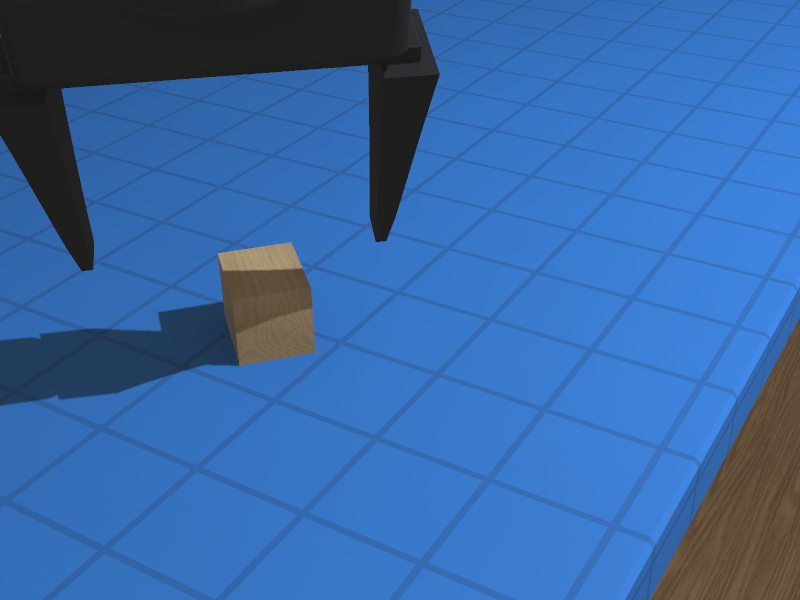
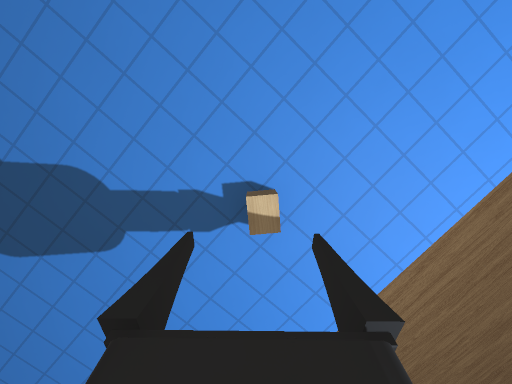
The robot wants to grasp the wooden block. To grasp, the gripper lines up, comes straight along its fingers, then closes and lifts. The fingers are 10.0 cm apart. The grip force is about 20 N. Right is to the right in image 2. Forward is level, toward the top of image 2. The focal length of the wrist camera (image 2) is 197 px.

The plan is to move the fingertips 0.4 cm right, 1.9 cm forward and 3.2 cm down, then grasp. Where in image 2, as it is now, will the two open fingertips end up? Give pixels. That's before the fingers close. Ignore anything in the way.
[207, 207] and [308, 209]

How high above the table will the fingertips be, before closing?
1.9 cm

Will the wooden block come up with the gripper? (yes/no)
yes

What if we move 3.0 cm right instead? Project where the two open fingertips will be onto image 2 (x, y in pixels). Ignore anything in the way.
[229, 238] and [348, 240]

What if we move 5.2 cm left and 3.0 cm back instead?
[135, 271] and [251, 273]

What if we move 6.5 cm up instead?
[154, 289] and [349, 291]

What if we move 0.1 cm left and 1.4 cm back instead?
[193, 254] and [311, 256]

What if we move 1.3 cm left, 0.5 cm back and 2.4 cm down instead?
[188, 234] and [292, 235]

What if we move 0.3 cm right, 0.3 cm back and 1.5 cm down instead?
[202, 235] and [311, 237]
